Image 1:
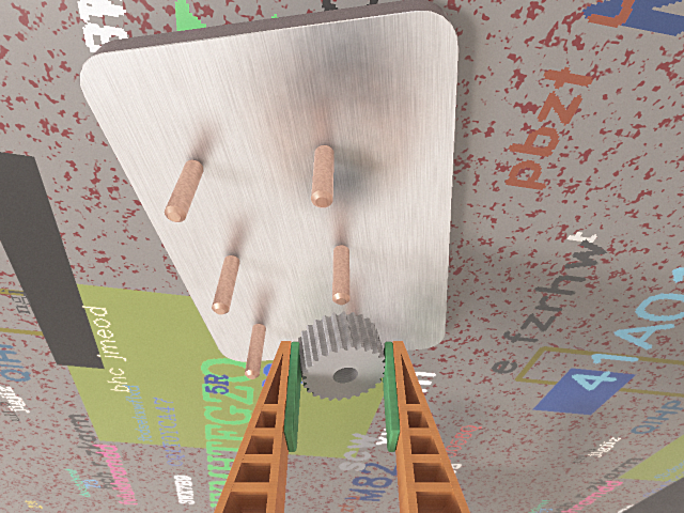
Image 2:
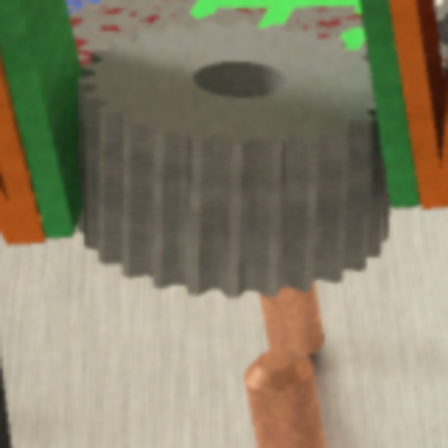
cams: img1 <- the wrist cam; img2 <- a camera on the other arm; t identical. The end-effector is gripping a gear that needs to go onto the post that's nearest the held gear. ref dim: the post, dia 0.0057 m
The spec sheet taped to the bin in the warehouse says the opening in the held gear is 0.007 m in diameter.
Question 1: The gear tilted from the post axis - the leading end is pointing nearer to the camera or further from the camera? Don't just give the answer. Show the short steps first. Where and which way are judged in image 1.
If it were straight, the gear would be seen about 54° from end-on
It's seen about 51° from end-on
Its tail end leans 54 - 51 = 3° nearer to the camera, so its leading end points further from the camera
Answer: further

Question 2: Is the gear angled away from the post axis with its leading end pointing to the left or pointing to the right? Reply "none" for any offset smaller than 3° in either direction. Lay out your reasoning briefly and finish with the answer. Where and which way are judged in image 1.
Leading end at [337, 339]
10 mm back along its center line: [343, 367]
If it were straight, that would be at [337, 369]
The difference has a component of 6.3 px to the right
At about 3.58 px/mm, that's 6.3 / 3.58 = 1.8 mm
Its tail end leans asin(1.8 / 10) = 10° that way, so its leading end points to the left
Answer: left

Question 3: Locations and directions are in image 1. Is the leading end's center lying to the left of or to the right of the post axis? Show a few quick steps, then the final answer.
Leading end at [337, 339], post at [341, 301]
Gap along the axis ≈ 13.6 mm
Pushed straight on, it lands at [338, 304]
Its miss has a component of 3.2 px to the left
Scale that way ≈ 3.17 px/mm
Offset = 3.2 / 3.17 = 1.0 mm
Answer: left

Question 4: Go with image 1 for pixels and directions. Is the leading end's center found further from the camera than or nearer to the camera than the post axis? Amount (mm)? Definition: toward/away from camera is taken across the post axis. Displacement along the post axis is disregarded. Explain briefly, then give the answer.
Image 1: leading end at [337, 339], post at [341, 301]
Image 2: leading end at [235, 226], post at [276, 359]
Let g be the gap along the axis, d the offset away from image 1's camera, and s the offset to the right in image 1
s ≈ -1.0 mm
In image 1 it looks 11.3 mm out along the axis: 0.76 g + 0.65 d = 11.3
In image 2 it looks 10.9 mm out along the axis: 0.85 g - 0.52 d - 0.1 s = 10.9
Solving: g = 13.6 mm, d = 1.5 mm
Answer: further, 1.5 mm
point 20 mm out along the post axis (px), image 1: [341, 355]
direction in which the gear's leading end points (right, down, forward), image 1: [-0.18, -0.64, 0.75]
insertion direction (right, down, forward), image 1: [0.00, -0.70, 0.72]
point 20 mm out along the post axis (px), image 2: [237, 144]
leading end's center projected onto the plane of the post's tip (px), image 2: [262, 370]

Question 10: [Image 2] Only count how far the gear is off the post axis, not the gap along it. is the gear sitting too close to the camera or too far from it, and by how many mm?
too close to the camera, 1.2 mm

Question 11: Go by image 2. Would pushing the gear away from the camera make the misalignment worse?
No
